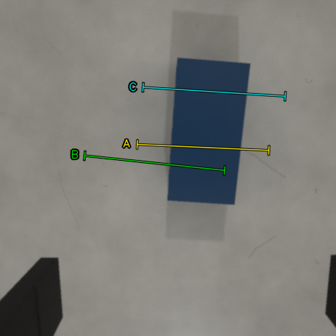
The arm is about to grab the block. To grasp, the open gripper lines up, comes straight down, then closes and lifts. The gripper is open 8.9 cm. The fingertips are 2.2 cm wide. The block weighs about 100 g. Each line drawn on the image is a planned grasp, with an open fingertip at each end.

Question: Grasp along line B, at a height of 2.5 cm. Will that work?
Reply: No.
